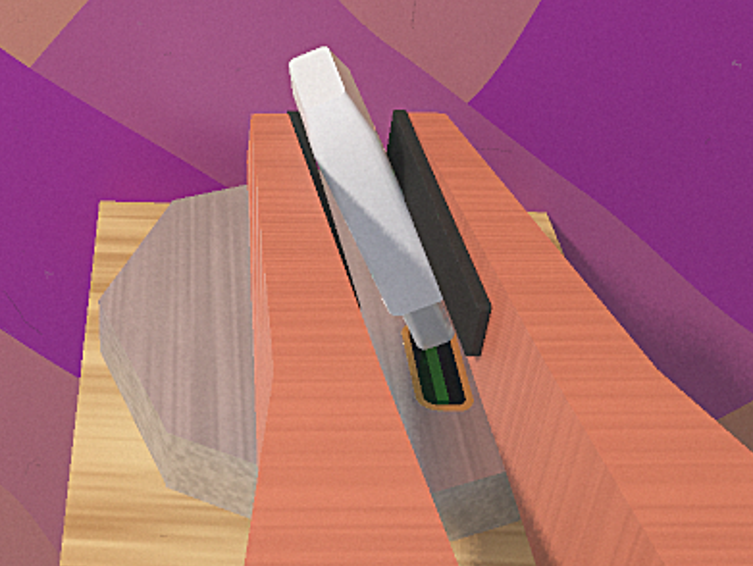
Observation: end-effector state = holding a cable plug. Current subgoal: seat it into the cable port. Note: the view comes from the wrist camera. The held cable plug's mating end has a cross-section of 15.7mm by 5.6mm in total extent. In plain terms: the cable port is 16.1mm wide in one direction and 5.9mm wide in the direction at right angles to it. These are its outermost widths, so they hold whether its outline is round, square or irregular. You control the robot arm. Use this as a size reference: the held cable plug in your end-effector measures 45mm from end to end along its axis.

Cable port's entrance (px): (436, 365)
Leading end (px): (423, 309)
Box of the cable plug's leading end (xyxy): [392, 267, 457, 353]
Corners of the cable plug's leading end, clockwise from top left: (392, 280), (427, 267), (457, 339), (419, 353)
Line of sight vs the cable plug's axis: 46°
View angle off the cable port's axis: 49°
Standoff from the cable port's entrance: 6.4 mm
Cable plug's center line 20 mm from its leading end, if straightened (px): (437, 197)
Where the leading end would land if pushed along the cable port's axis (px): (419, 342)
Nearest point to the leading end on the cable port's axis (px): (440, 331)

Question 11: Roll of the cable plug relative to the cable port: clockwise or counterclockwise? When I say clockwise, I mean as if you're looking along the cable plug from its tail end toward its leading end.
Counterclockwise

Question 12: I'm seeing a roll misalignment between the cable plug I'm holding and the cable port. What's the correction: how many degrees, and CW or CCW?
6° CW

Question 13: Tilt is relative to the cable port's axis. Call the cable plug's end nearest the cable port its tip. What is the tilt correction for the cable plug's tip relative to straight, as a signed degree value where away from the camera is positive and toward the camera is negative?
-10°

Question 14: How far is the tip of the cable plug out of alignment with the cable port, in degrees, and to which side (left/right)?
22 degrees, right

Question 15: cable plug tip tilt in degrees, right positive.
22

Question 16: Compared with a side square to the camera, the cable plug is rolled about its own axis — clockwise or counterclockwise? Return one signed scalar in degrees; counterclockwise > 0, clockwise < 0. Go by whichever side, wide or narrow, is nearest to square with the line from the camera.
-2

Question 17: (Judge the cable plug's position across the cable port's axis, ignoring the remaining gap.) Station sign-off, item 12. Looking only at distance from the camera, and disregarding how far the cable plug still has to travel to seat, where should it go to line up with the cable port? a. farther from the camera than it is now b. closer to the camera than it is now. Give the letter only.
b

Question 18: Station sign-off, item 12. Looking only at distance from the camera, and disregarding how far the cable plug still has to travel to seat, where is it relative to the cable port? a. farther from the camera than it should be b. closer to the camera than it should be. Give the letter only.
a

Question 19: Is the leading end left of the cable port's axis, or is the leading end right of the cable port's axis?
Left
